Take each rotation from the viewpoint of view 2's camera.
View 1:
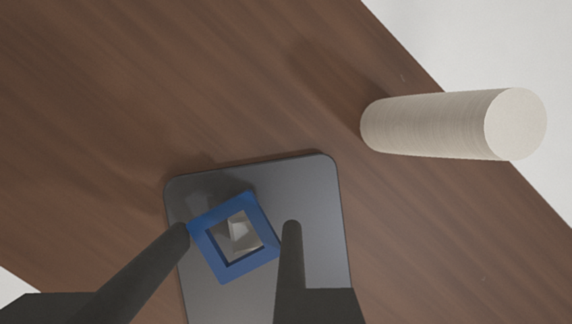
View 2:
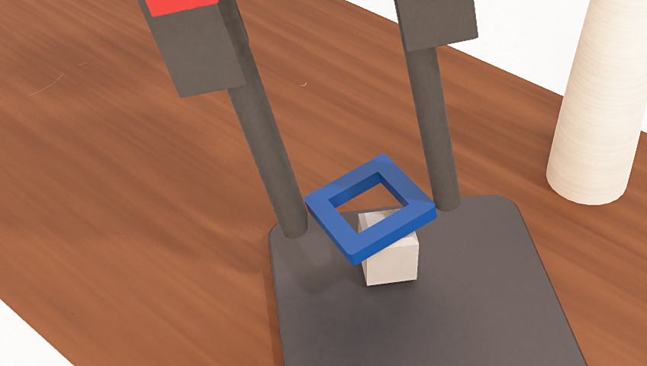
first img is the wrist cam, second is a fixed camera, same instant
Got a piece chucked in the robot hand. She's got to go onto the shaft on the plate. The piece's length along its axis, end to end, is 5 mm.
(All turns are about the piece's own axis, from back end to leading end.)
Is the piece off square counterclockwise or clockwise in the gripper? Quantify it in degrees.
Counterclockwise, 27 degrees
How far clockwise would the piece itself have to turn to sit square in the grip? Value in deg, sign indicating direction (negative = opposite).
27
